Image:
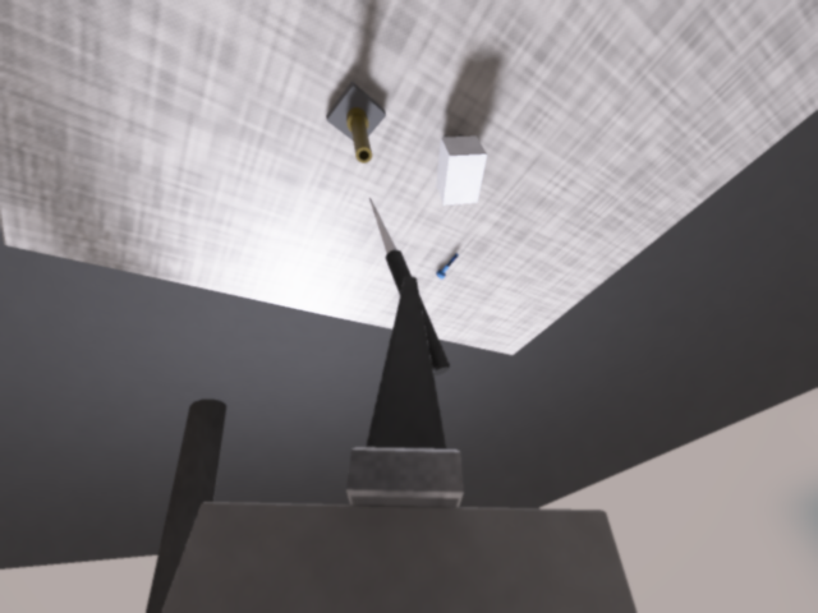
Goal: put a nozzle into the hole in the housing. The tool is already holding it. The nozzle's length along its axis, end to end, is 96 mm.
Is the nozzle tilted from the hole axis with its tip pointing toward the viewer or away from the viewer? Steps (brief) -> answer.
Tip at (369, 198)
50 mm back along its center line: (401, 275)
If it were straight, that would be at (383, 269)
The difference has a component of 11.3 px away from the viewer
At about 1.69 px/mm, that's 11.3 / 1.69 = 6.7 mm
Its rear end leans asin(6.7 / 50) = 8° that way, so its tip points toward the viewer
Final answer: Toward
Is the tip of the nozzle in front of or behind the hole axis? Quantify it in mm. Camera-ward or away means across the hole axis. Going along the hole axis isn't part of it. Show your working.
Tip at (369, 198), hole at (364, 155)
Gap along the axis ≈ 41.0 mm
Pushed straight in, it lands at (362, 155)
Its miss has a component of 0.2 px toward the viewer
Scale that way ≈ 1.68 px/mm
Offset = 0.2 / 1.68 = 0.1 mm
Final answer: 0.1 mm in front
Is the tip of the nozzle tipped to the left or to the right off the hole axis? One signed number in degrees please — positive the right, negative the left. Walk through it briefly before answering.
Tip at (369, 198)
50 mm back along its center line: (401, 275)
If it were straight, that would be at (383, 269)
The difference has a component of 17.3 px to the right
At about 2.41 px/mm, that's 17.3 / 2.41 = 7.2 mm
Its rear end leans asin(7.2 / 50) = 8° that way, so its tip points to the left
Final answer: -8
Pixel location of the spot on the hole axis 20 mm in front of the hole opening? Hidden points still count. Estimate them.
(367, 174)
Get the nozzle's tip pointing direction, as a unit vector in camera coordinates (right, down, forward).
[-0.33, -0.79, 0.52]
